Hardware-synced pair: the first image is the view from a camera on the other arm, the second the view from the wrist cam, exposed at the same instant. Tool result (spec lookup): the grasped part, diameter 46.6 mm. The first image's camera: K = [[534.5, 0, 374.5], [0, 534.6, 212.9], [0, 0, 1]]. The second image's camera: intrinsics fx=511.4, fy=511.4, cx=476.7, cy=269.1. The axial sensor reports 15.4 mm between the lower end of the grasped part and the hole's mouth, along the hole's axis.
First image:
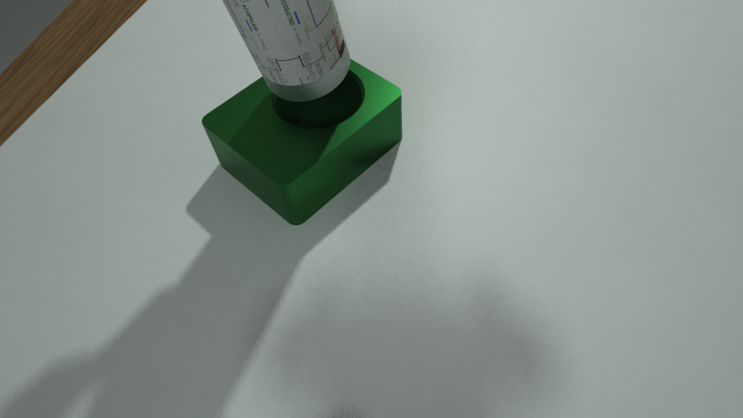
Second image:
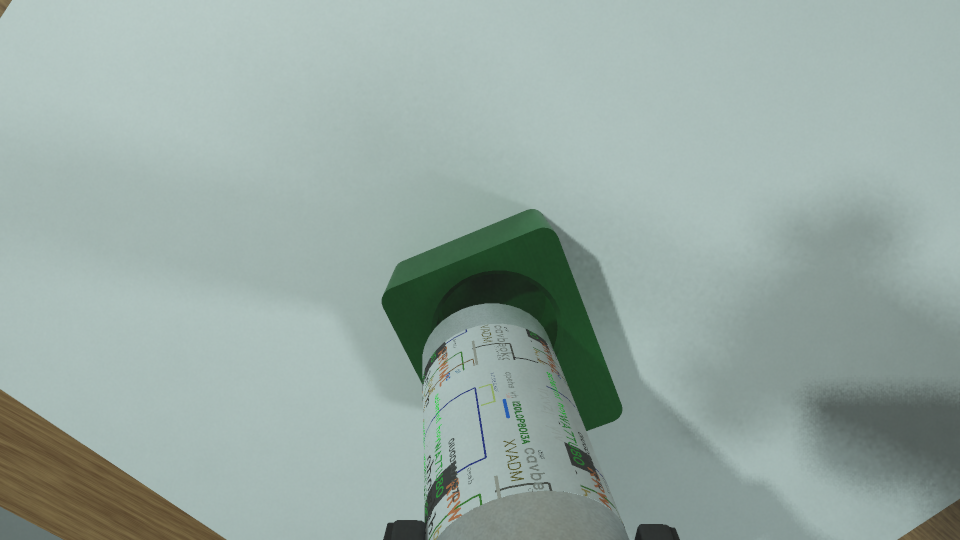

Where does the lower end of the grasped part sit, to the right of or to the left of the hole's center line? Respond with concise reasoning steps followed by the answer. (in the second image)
Leading end at [486, 355], hole at [497, 333]
Gap along the axis ≈ 15.4 mm
Pushed straight in, it lands at [485, 337]
Its miss has a component of 12.5 px to the left
Scale that way ≈ 2.56 px/mm
Offset = 12.5 / 2.56 = 4.9 mm
=> left

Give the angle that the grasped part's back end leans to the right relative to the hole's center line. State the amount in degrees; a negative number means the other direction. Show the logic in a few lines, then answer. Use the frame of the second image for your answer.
Leading end at [486, 355]
50 mm back along its center line: [508, 464]
If it were straight, that would be at [493, 442]
The difference has a component of 12.7 px to the right
At about 3.66 px/mm, that's 12.7 / 3.66 = 3.5 mm
Its back end leans asin(3.5 / 50) = 4° that way, so its leading end points to the left
=> 4

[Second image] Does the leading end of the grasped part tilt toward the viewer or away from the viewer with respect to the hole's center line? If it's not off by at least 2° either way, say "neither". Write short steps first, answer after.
Leading end at [486, 355]
50 mm back along its center line: [508, 464]
If it were straight, that would be at [493, 442]
The difference has a component of 26.2 px away from the viewer
At about 3.08 px/mm, that's 26.2 / 3.08 = 8.5 mm
Its back end leans asin(8.5 / 50) = 10° that way, so its leading end points toward the viewer
=> toward

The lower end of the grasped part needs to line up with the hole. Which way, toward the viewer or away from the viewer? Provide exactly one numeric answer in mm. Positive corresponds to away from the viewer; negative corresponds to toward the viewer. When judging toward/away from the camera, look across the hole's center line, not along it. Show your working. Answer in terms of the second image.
The second image: leading end at [486, 355], hole at [497, 333]
The first image: leading end at [308, 68], hole at [318, 94]
Let g be the gap along the axis, d the offset away from the second image's camera, and s the offset to the right in the second image
s ≈ -4.9 mm
In the second image it looks 7.5 mm out along the axis: 0.42 g + 0.91 d + 0.03 s = 7.5
In the first image it looks 14.3 mm out along the axis: 0.75 g - 0.22 d - 0.63 s = 14.3
Solving: g = 15.3 mm, d = 1.3 mm
=> -1.3
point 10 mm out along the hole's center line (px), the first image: [315, 80]
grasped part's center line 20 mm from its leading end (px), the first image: [297, 41]
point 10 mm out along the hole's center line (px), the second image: [498, 344]
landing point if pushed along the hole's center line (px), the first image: [312, 90]

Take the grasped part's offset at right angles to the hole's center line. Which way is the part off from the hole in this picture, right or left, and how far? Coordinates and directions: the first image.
Left, 2.7 mm

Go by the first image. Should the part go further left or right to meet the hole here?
right
